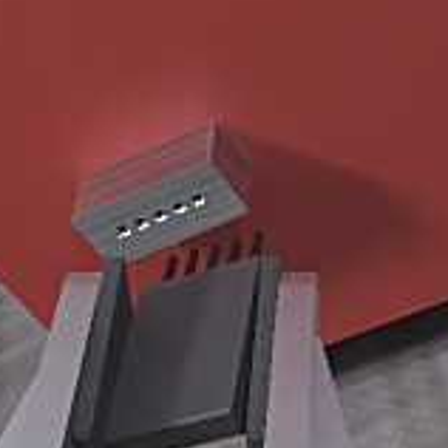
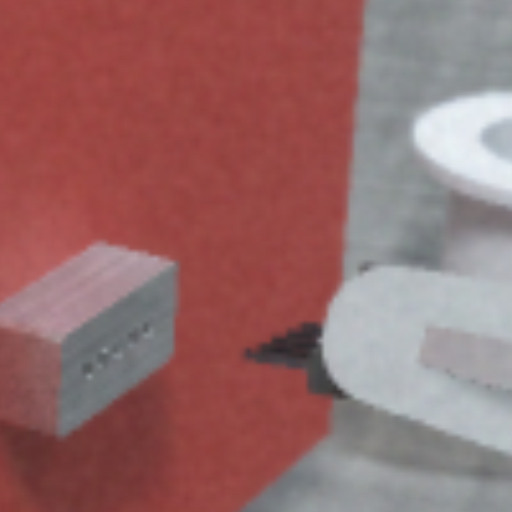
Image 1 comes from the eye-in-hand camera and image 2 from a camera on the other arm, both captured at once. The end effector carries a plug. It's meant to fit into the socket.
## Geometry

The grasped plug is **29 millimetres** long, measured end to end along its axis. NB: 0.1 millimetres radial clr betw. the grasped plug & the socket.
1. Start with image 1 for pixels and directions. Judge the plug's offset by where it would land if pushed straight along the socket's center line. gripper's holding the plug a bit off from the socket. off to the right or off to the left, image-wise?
to the right
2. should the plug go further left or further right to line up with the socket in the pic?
further left
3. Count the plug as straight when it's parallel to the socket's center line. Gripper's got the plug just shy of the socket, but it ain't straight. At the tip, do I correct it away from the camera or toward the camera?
Toward
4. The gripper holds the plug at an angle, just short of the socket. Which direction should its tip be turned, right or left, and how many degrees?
Left, 4 degrees
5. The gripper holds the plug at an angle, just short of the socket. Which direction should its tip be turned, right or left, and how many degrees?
Left, 4 degrees
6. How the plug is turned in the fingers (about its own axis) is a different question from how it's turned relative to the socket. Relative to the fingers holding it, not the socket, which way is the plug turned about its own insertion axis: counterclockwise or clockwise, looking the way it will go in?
Counterclockwise
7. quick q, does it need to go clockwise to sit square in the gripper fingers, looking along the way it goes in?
yes
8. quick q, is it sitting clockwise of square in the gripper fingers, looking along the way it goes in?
no
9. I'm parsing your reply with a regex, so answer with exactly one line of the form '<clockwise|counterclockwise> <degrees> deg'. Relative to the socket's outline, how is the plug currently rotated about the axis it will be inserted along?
clockwise 7 deg
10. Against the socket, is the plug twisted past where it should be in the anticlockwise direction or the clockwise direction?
clockwise
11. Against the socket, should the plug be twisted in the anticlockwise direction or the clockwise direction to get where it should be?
anticlockwise
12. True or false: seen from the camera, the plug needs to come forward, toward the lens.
False
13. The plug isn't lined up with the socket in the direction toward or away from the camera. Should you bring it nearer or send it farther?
Farther
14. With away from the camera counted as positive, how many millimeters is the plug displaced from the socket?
-5.3 mm
